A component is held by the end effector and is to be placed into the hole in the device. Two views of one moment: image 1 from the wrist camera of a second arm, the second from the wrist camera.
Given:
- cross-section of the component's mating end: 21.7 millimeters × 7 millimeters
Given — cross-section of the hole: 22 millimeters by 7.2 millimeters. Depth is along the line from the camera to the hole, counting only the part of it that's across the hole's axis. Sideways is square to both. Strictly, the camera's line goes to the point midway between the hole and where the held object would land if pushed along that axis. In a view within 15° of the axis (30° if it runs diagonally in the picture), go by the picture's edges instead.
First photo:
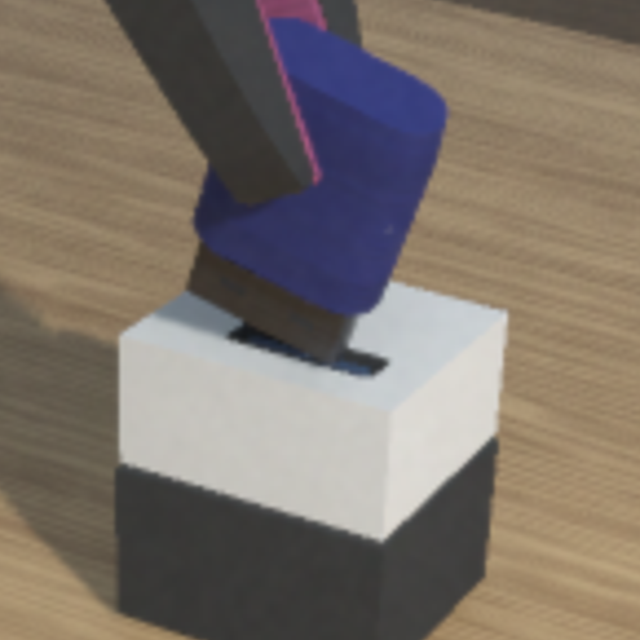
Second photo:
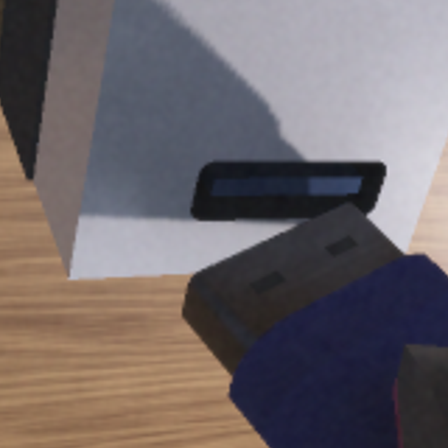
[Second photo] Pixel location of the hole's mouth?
x=291, y=190
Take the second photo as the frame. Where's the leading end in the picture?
x=269, y=256
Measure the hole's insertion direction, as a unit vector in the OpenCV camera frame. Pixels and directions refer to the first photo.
[-0.09, 0.80, 0.59]
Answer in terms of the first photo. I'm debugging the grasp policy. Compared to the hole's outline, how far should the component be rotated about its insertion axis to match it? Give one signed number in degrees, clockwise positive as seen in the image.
9°
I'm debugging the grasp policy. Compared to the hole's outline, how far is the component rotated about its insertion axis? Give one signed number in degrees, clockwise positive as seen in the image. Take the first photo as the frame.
-9°
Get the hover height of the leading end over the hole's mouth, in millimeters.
5.5
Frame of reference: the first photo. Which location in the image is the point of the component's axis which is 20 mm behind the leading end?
x=310, y=195
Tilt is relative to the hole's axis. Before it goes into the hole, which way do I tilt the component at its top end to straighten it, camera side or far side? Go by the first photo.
Far side
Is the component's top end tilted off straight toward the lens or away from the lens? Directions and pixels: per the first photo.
Toward the lens, 17 degrees.
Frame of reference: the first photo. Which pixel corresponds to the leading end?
x=268, y=315
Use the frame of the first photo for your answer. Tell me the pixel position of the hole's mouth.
x=308, y=349
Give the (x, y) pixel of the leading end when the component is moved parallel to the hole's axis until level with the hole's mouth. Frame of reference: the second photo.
x=250, y=226
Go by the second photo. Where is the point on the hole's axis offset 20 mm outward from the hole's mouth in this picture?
x=378, y=310
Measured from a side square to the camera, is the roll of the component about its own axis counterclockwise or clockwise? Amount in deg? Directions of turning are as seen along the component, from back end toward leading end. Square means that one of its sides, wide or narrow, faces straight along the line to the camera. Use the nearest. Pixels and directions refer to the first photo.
10 deg clockwise
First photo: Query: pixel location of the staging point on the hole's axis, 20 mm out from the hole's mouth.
x=314, y=202
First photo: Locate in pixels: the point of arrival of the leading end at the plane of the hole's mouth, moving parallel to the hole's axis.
x=266, y=354
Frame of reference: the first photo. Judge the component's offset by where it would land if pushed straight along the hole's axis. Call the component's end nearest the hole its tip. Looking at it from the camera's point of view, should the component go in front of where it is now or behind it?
behind
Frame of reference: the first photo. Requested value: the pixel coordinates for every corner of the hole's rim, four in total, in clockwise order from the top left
x=221, y=338, x=247, y=319, x=395, y=360, x=370, y=380
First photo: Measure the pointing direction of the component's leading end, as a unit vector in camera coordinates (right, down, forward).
[-0.33, 0.56, 0.76]
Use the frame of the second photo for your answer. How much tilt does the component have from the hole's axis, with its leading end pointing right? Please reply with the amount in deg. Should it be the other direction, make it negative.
-9
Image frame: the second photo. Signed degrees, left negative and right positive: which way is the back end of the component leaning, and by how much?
+9°
